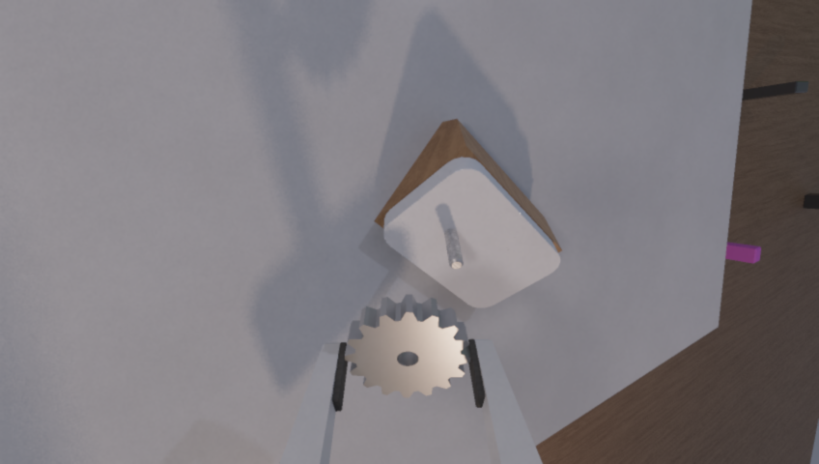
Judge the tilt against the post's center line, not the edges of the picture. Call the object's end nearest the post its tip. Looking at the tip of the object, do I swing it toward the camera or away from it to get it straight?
Toward
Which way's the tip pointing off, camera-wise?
Away from the camera.
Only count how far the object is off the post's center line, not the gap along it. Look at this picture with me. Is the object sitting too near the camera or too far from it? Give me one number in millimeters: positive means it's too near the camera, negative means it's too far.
+12.0 mm
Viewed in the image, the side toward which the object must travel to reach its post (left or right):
Right
